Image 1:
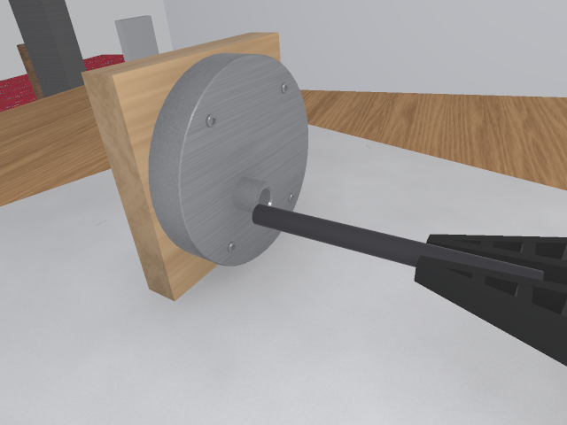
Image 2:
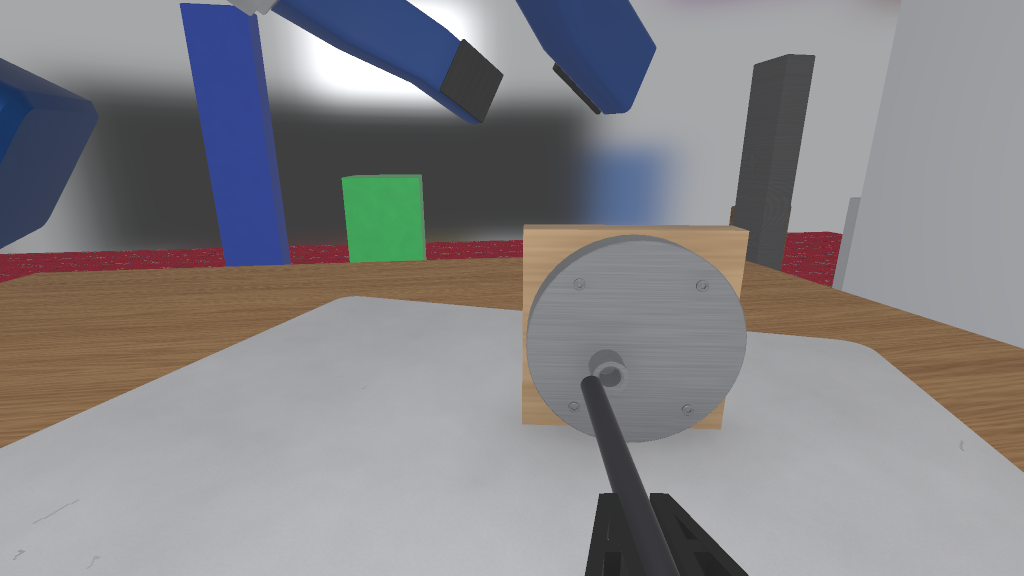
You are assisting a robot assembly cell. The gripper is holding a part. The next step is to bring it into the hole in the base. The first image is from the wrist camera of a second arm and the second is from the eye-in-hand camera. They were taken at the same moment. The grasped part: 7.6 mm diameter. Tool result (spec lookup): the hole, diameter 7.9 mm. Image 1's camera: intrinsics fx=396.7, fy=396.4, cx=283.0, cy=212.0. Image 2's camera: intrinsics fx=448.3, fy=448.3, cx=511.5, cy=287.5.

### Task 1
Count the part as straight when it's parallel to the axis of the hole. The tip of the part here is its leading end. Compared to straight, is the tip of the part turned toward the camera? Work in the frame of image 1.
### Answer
Yes
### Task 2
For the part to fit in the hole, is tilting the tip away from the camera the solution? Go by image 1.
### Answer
Yes
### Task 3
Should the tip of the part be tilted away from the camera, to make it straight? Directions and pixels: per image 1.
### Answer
Yes
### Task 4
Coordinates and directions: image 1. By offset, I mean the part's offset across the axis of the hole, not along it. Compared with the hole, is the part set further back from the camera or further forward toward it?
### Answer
Further forward
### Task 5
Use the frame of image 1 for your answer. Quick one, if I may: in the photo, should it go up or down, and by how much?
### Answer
Up, 6.0 mm
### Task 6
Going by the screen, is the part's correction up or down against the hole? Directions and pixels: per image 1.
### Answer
The correction is up on the screen.
